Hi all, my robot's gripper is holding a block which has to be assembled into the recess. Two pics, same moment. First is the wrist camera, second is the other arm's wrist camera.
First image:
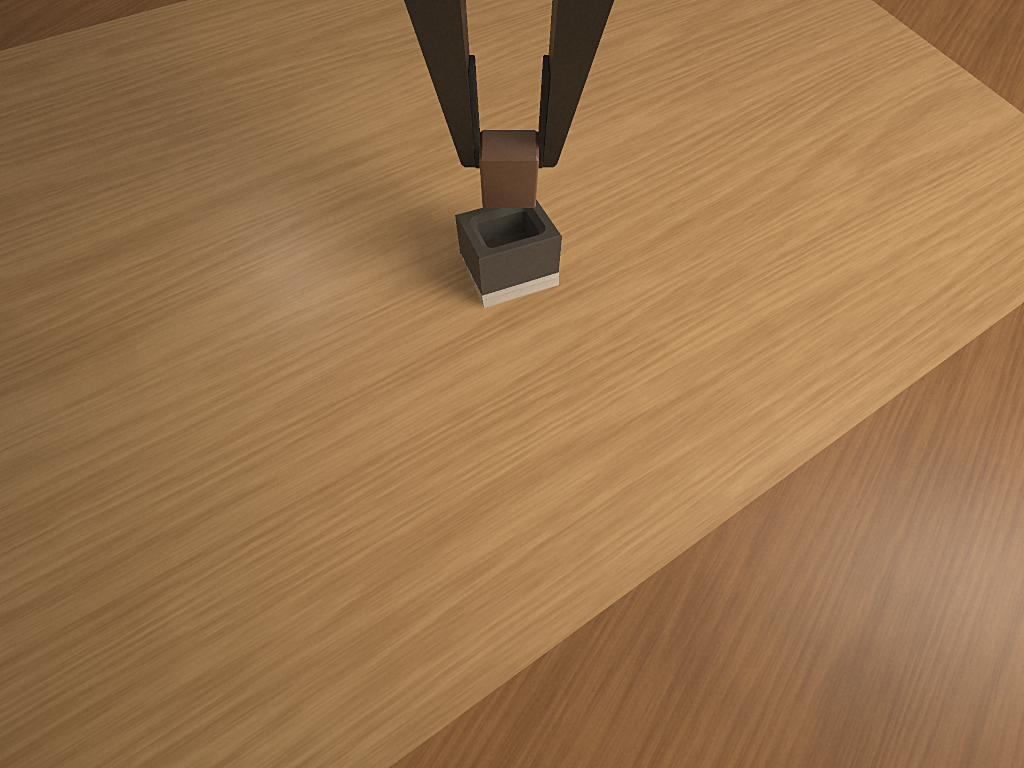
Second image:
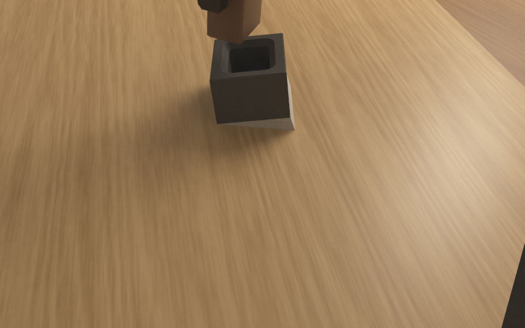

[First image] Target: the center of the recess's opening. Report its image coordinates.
(507, 224)

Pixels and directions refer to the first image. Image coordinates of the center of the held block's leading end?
(509, 195)

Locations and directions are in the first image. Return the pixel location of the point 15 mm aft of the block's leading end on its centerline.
(509, 158)

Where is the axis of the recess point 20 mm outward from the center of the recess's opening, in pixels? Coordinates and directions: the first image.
(506, 170)

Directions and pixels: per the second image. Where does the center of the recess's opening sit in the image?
(248, 54)

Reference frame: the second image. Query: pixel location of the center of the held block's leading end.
(233, 30)

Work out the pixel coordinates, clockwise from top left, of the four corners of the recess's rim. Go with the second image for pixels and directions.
(228, 44), (268, 40), (269, 66), (226, 70)

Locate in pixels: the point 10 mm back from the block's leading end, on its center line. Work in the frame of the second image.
(235, 2)

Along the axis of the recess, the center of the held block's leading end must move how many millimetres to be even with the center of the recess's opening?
8.1 mm

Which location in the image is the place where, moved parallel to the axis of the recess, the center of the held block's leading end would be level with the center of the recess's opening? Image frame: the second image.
(237, 52)

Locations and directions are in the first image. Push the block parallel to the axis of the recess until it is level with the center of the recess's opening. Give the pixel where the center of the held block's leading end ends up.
(509, 216)

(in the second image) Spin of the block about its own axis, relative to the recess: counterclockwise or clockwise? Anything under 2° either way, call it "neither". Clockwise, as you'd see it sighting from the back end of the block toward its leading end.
Clockwise

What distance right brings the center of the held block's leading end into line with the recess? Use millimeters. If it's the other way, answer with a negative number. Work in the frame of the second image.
+3.6

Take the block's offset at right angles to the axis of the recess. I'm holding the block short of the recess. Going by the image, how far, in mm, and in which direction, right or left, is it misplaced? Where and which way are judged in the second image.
3.6 mm, left

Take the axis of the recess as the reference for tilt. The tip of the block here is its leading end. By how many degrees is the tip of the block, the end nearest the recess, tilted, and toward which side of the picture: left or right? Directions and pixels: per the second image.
10° to the left

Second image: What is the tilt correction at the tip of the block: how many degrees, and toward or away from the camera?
4° toward the camera

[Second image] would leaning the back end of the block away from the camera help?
yes

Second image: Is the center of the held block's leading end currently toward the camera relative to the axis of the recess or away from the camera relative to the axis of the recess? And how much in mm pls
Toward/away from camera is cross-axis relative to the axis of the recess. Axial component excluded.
Away, 2.6 mm

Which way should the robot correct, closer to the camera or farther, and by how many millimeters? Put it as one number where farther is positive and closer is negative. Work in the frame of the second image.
-2.6 mm

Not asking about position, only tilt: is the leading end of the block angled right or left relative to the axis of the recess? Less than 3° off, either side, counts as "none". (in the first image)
none
